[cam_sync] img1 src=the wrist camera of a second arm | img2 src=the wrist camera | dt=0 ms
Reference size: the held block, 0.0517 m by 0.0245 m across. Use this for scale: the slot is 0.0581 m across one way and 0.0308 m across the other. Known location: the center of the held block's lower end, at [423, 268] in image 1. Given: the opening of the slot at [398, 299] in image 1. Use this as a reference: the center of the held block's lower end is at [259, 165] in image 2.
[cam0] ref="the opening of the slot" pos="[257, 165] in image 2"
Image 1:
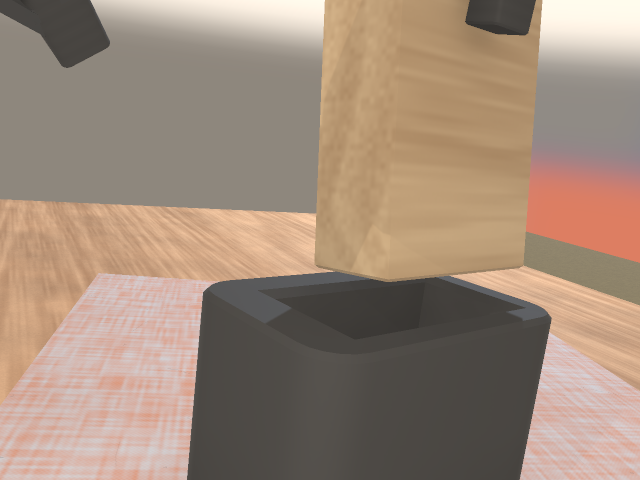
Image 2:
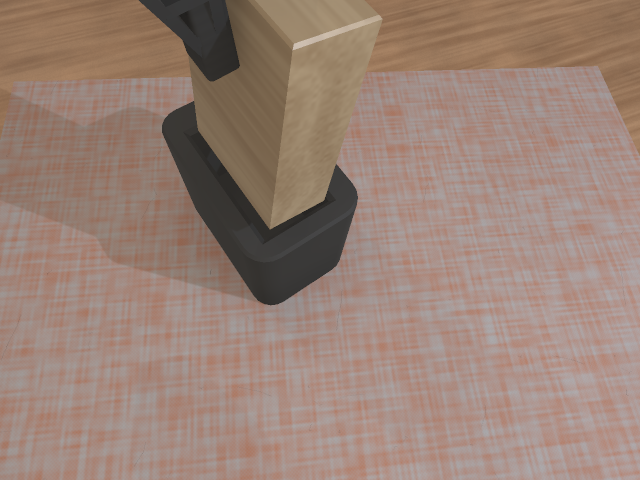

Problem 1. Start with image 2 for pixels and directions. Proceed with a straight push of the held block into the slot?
Not yet. Swing the held block's top 6° left and 3° to the near side, pivoting on its bottom. Move the held block 6 mm to the far side. Then push it straight in.
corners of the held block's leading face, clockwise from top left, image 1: [318, 267], [449, 257], [518, 268], [387, 282]
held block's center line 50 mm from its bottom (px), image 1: [435, 66]
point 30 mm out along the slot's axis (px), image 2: [251, 117]
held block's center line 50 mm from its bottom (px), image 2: [266, 59]
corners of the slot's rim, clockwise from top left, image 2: [189, 132], [252, 102], [329, 198], [264, 238]
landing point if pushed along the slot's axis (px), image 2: [261, 177]
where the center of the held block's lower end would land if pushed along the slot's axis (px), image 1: [418, 299]

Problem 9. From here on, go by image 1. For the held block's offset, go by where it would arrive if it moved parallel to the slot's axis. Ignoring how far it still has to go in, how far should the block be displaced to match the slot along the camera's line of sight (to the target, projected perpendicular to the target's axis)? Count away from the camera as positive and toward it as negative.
-3 mm

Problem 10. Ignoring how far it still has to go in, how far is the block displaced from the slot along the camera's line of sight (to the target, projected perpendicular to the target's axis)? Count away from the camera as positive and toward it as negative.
+3 mm
